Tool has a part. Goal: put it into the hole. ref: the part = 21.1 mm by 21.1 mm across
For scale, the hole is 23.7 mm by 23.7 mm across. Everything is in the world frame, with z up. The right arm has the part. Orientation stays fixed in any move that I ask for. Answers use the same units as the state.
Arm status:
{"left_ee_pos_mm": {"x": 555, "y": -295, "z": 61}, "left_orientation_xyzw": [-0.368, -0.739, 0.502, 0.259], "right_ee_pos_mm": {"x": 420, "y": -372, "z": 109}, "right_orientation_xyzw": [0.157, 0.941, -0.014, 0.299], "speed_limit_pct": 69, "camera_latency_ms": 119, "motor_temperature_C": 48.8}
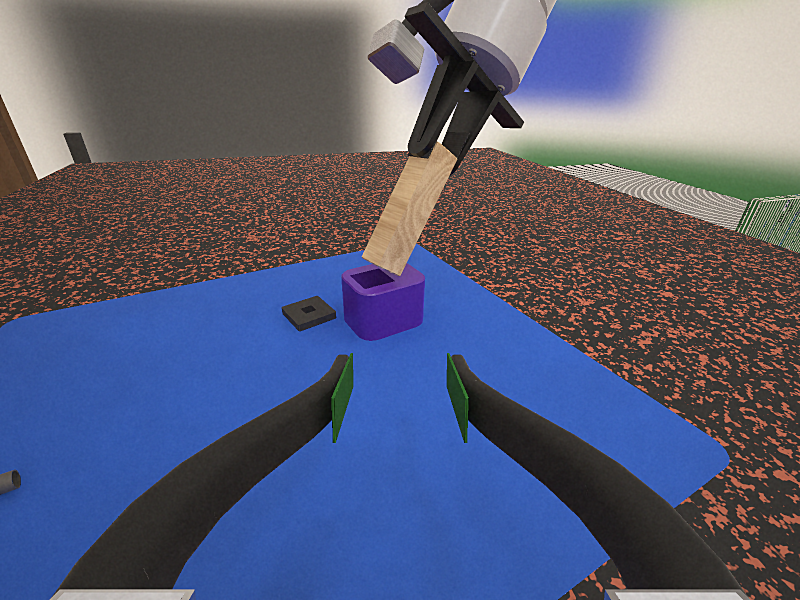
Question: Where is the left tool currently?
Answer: {"x": 555, "y": -295, "z": 61}

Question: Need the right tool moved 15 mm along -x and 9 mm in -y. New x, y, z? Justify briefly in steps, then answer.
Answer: Now at {"x": 420, "y": -372, "z": 109}
Move by {"x": -15, "y": -9, "z": 0}
x: 420 - 15 = 405
y: -372 - 9 = -381
z: 109 + 0 = 109
So: {"x": 405, "y": -381, "z": 109}
